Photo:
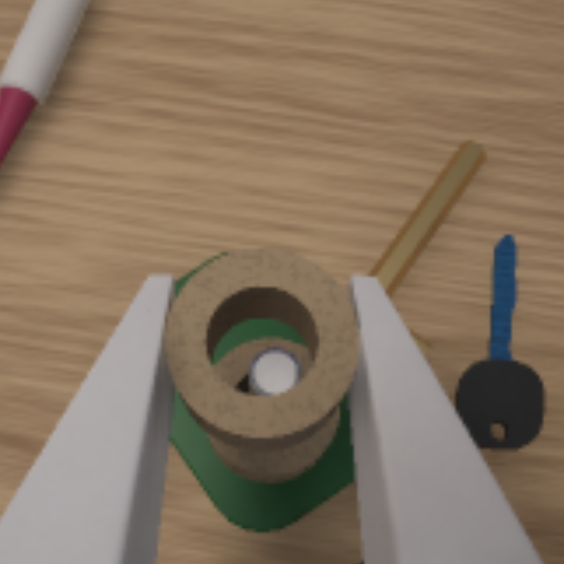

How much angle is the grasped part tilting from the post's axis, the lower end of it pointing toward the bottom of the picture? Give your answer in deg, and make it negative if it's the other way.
0

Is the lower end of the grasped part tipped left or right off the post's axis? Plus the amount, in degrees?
right, 1°
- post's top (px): (275, 372)
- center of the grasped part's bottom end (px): (261, 366)
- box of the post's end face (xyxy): [254, 351, 296, 393]
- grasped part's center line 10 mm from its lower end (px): (261, 353)
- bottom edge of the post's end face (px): (275, 393)
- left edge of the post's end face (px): (254, 372)
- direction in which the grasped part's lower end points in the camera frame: [0.04, 0.27, 0.96]

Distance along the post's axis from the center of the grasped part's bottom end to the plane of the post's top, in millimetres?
Unclear from nearly end-on: probably 0 to 9 mm. A side view would help.
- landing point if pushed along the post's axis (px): (261, 370)
